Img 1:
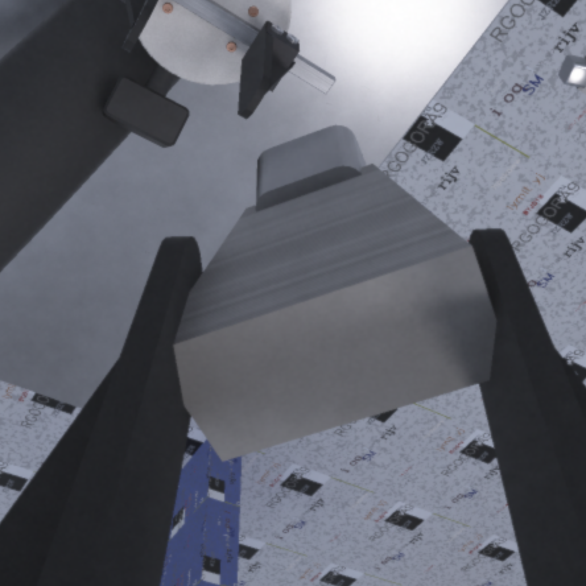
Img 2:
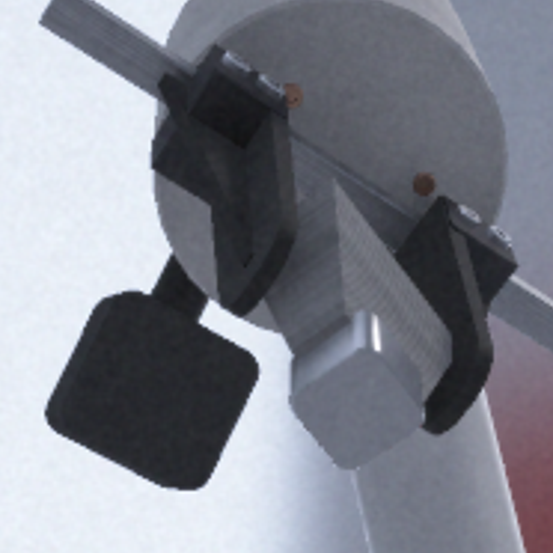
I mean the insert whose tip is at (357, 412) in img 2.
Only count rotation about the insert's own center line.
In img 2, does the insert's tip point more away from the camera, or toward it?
Toward
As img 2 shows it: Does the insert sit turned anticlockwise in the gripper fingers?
No
